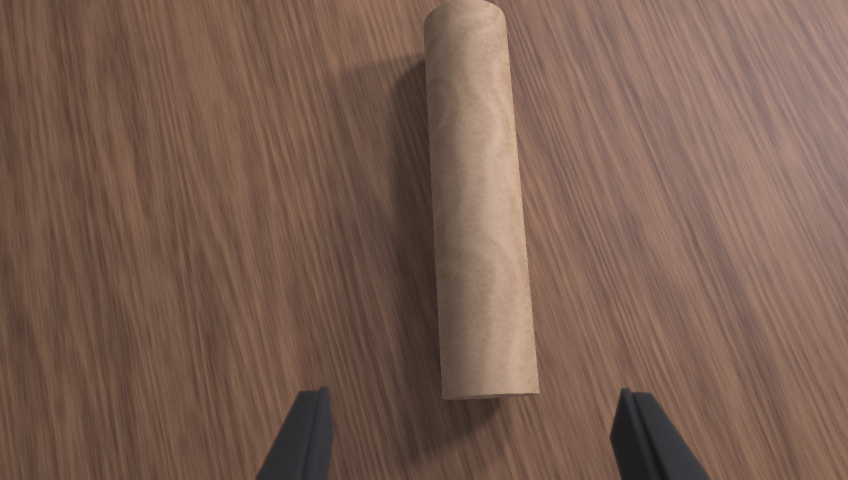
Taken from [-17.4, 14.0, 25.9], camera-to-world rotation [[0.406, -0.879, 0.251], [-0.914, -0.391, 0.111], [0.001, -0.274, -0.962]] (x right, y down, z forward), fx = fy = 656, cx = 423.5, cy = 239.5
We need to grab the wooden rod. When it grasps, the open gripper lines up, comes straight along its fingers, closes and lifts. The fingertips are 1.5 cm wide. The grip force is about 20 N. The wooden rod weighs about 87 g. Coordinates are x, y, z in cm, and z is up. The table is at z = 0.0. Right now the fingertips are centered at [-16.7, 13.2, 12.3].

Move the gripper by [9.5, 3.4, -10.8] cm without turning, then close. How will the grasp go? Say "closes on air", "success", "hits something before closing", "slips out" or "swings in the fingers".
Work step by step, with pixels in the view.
Open fingertips: [397, 158] and [539, 159]
Their height above the table: 1.5 cm
Way in: clear.
The fingers overlap it by 3.9 cm from their tips.
Width at the pads: 3.5 cm
Once gripped, the pads press on it head-on.
Weight: about 87 g
Center of mass: [476, 195]
The pads can hold that.
Answer: success

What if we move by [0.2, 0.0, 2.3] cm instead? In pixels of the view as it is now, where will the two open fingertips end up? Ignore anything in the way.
[317, 399] and [655, 400]

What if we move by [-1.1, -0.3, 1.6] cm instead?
[306, 475] and [635, 477]

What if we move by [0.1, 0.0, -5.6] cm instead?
[358, 413] and [560, 414]

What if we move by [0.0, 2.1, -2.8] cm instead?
[270, 378] and [502, 379]

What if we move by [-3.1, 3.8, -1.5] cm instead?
[119, 474] and [380, 476]

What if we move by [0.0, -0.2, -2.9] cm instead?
[355, 417] and [590, 418]

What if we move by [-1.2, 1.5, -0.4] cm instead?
[243, 437] and [520, 438]

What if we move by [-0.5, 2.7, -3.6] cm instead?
[247, 389] and [470, 390]
